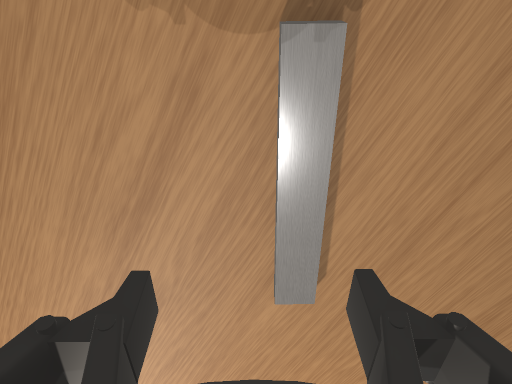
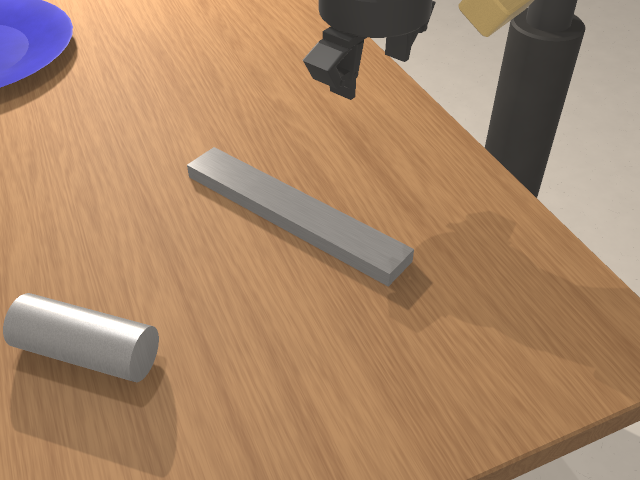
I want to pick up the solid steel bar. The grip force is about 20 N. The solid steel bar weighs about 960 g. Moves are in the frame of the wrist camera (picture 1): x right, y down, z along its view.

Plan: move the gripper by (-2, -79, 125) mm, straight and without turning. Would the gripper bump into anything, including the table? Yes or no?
Yes

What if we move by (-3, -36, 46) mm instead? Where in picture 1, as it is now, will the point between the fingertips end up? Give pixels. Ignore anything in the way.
(247, 182)

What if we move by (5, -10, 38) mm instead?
(265, 243)

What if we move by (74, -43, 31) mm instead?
(431, 165)

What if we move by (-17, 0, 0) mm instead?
(201, 291)
